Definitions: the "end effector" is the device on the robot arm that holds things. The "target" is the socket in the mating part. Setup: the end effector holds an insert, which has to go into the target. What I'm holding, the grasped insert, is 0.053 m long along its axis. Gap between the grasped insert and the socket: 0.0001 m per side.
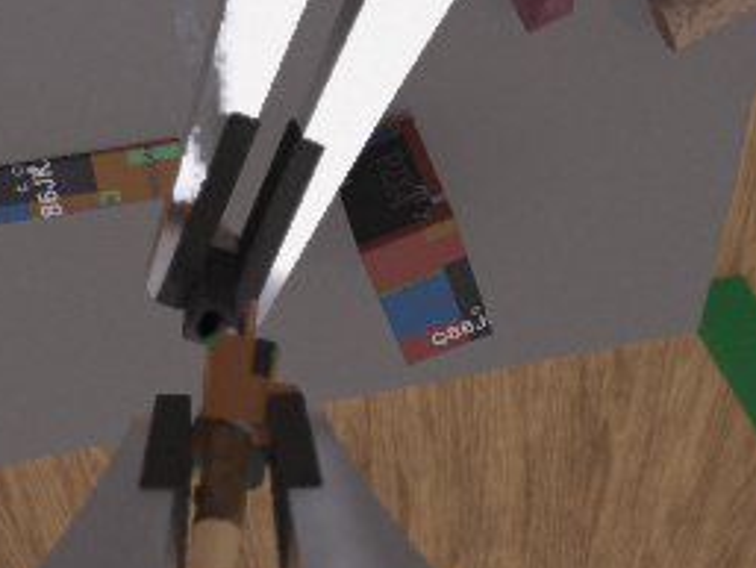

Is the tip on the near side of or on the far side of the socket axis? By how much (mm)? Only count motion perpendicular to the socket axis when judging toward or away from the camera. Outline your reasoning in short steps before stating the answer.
Tip at (248, 312), socket at (209, 325)
Gap along the axis ≈ 0.3 mm
Pushed straight in, it lands at (248, 311)
Its miss has a component of 14.9 px to the near side
Scale that way ≈ 4.61 px/mm
Offset = 14.9 / 4.61 = 3.2 mm
Final answer: near side, 3.2 mm
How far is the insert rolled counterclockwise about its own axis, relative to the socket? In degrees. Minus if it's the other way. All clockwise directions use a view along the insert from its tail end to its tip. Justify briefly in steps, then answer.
Across its tip, its midline runs from (240, 311) to (257, 313)
Matched to the socket, that would run from (241, 309) to (256, 315)
So it's rolled about 17° counterclockwise
Final answer: 17
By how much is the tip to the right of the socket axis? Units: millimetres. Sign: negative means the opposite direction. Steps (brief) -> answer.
Tip at (248, 312), socket at (209, 325)
Gap along the axis ≈ 0.3 mm
Pushed straight in, it lands at (248, 311)
Its miss has a component of 39.4 px right
Scale that way ≈ 5.83 px/mm
Offset = 39.4 / 5.83 = 6.8 mm
Final answer: 6.8
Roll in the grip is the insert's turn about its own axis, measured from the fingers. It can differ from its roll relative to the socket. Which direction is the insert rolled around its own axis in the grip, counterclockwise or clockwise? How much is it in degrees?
clockwise, 7 degrees
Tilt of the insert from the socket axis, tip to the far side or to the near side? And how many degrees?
far side, 1 degree
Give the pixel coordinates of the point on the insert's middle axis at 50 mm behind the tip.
(217, 528)
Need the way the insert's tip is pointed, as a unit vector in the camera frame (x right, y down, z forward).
[0.10, -0.68, 0.73]
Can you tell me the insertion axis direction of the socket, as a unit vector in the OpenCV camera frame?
[0.02, -0.70, 0.71]
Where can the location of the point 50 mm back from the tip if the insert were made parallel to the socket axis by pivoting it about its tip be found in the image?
(248, 536)
